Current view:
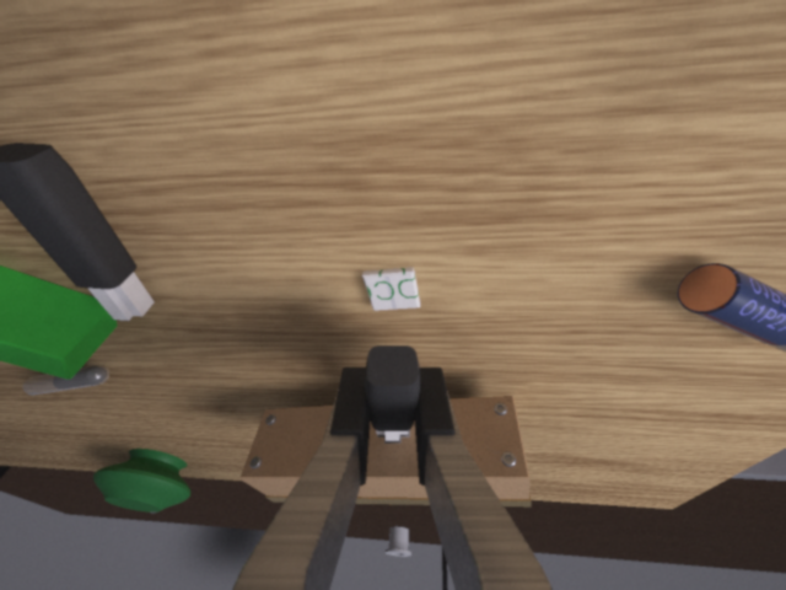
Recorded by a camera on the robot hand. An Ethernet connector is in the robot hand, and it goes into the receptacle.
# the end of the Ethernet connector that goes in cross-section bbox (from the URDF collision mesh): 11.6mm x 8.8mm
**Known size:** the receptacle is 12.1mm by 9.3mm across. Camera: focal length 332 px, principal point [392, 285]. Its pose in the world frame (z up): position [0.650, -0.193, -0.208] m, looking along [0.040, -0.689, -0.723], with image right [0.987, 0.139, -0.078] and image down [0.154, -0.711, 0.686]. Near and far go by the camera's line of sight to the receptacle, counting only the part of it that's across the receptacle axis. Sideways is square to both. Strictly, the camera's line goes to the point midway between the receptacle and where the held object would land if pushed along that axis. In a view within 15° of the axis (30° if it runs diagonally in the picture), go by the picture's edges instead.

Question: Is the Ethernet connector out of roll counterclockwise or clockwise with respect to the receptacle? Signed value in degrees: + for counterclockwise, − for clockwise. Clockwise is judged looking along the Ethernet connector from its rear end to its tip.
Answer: 3
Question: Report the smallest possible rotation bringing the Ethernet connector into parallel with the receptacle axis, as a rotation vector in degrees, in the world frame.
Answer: [-8, -3, 15]
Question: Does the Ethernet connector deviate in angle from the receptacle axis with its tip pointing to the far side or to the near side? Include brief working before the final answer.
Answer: Tip at [392, 425]
50 mm back along its center line: [392, 370]
If it were straight, that would be at [347, 346]
The difference has a component of 38.9 px to the near side
At about 2.88 px/mm, that's 38.9 / 2.88 = 13.5 mm
Its rear end leans asin(13.5 / 50) = 16° that way, so its tip points to the far side
Answer: Far side
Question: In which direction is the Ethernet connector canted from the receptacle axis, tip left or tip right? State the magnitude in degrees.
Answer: Left, 8°
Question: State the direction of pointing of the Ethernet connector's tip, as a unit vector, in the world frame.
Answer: [0.13, -0.98, -0.15]
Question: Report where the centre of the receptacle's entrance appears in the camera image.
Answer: [393, 427]
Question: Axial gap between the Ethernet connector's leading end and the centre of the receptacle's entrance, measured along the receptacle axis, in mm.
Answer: 2.1 mm
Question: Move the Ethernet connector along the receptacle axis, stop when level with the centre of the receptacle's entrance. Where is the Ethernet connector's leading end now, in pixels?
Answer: [393, 427]
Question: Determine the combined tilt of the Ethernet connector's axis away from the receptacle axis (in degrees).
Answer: 18°
